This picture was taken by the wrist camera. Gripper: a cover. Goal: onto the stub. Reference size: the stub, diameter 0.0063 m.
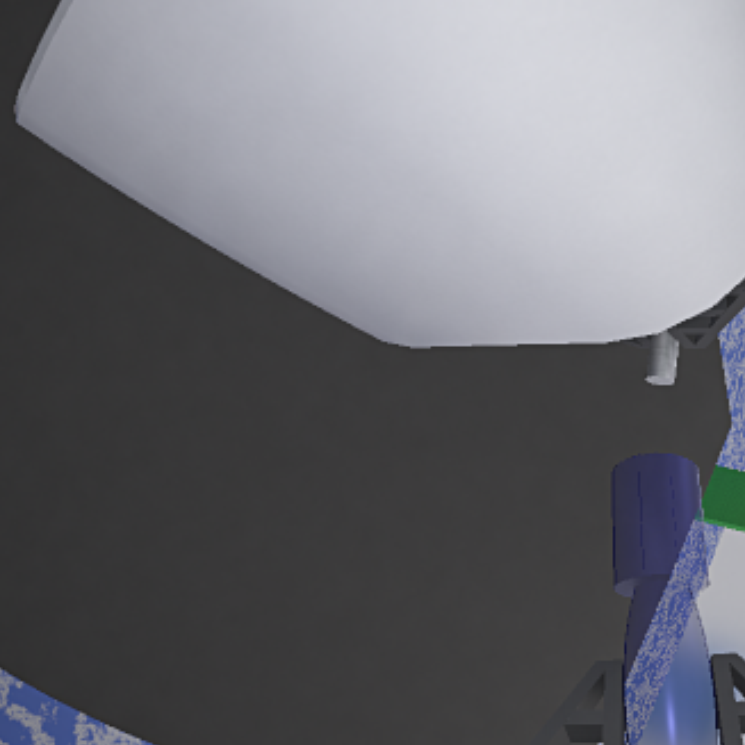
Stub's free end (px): [659, 380]
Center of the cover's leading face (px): [655, 473]
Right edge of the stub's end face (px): [674, 382]
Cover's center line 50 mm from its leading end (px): [670, 717]
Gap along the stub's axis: 20.5 mm
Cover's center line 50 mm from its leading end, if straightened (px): [630, 706]
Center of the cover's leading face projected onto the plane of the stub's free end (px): [665, 379]

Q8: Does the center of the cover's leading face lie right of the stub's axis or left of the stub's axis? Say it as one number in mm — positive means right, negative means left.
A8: +1.2

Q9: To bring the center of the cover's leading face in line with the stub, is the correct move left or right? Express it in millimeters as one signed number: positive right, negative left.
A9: -1.2

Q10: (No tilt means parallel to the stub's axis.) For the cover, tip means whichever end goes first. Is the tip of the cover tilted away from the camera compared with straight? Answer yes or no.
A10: yes

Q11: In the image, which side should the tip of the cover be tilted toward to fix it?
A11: Right

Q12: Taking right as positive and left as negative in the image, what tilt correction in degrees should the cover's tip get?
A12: 8°
